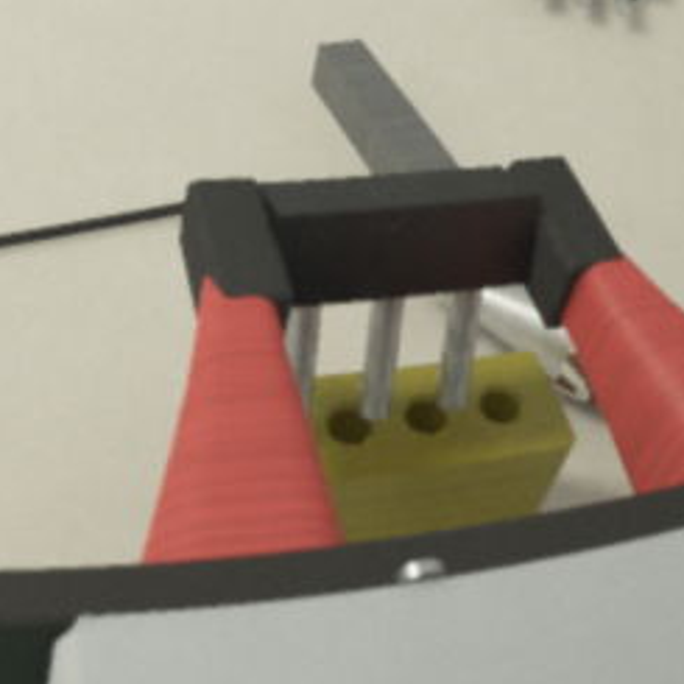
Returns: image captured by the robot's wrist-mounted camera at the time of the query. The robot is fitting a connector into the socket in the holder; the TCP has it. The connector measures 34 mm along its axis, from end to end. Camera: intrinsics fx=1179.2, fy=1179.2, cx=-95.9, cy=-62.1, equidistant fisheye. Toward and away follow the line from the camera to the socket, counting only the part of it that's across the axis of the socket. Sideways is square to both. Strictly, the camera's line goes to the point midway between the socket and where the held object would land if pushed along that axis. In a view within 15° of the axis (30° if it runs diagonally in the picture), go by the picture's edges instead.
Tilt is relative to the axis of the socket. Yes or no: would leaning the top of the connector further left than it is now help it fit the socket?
no

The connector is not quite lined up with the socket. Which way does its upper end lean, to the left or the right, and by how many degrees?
To the left, 11.5°

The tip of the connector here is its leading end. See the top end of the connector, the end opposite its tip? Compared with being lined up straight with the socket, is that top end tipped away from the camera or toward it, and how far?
Away from the camera, 17.9 degrees.

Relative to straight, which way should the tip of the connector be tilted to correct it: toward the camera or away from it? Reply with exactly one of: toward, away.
away

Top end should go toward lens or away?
toward

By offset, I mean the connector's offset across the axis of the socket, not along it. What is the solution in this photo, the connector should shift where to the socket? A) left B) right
B

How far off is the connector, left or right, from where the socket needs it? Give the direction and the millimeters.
8 mm left
